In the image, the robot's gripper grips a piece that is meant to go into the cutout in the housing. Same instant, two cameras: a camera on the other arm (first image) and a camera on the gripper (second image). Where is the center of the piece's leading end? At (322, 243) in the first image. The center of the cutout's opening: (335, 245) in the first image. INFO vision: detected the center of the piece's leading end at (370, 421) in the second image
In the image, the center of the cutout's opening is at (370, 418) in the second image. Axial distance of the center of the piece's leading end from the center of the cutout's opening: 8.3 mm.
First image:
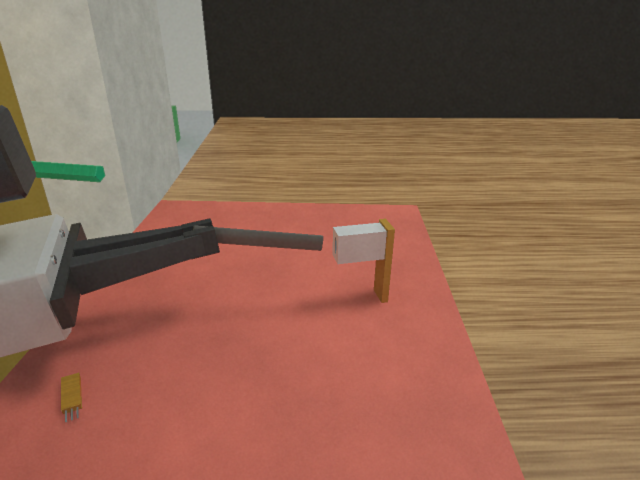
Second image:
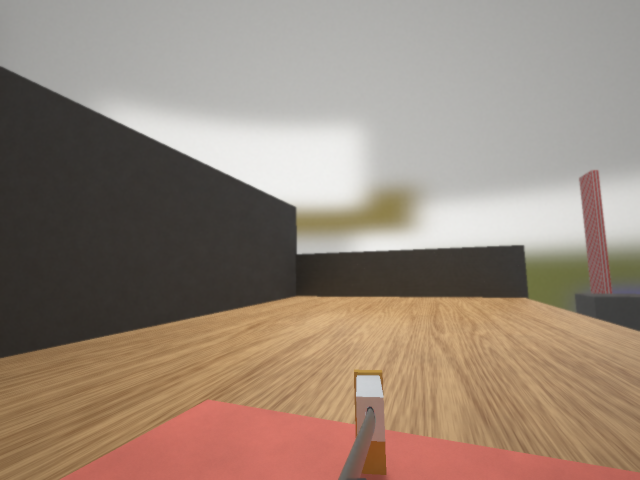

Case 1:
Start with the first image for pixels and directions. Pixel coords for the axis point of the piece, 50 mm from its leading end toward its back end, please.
(241, 237)
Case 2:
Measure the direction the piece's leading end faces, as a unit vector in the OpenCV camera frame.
[0.99, 0.07, 0.14]
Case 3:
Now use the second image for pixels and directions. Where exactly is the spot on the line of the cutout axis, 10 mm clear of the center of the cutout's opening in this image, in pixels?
(371, 429)
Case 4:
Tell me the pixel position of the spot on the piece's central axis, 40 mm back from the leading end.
(356, 461)
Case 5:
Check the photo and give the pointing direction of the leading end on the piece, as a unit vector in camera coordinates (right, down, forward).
[0.28, 0.21, 0.94]
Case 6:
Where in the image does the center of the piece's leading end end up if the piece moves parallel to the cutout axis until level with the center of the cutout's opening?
(370, 412)
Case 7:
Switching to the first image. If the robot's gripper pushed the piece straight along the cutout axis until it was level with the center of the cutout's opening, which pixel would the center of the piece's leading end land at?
(335, 241)
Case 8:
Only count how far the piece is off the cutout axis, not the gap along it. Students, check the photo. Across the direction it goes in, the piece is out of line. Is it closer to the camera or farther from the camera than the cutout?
Closer
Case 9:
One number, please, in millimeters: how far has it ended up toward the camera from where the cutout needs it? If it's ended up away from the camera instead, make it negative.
+1 mm
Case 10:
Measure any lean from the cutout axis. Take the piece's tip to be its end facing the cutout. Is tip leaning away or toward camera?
toward
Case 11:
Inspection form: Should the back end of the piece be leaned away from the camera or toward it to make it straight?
The back end should be leaned 4° toward the camera.
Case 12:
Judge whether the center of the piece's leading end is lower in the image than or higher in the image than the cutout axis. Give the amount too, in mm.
Higher, 2 mm
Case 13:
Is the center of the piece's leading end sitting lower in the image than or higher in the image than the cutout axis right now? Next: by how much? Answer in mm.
Higher, 2 mm
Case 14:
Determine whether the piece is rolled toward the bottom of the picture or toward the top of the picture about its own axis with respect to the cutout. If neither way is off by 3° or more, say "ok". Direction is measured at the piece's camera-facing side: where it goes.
ok
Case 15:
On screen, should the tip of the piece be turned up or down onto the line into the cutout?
up
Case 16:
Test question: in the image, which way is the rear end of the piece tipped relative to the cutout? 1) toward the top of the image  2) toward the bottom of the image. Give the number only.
1
